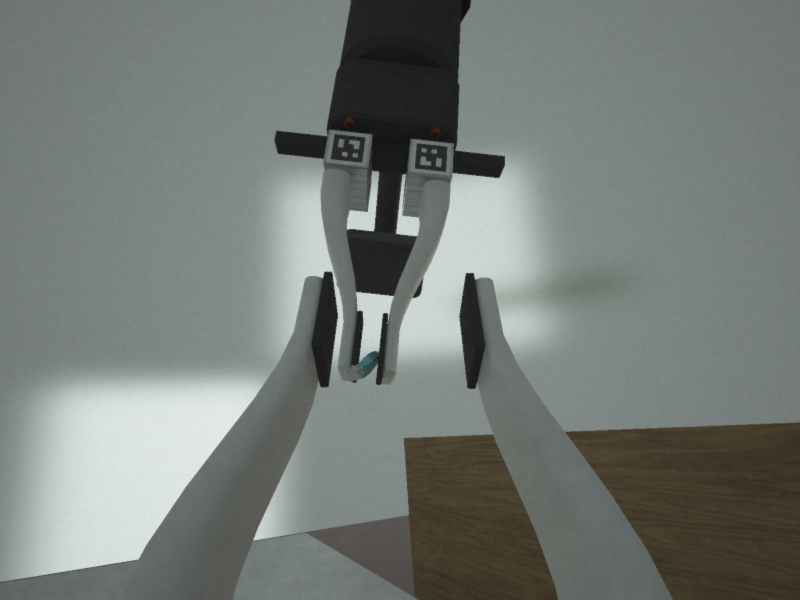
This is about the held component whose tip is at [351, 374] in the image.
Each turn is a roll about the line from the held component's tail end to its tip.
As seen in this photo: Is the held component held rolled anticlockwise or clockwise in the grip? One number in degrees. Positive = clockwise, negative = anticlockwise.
25.8

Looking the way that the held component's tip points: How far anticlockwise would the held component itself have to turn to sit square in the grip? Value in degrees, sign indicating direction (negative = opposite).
-25.8

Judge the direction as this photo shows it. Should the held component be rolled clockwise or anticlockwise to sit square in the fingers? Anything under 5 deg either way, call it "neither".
Anticlockwise

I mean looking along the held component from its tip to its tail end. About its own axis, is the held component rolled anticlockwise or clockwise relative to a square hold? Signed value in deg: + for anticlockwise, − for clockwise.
-25.8
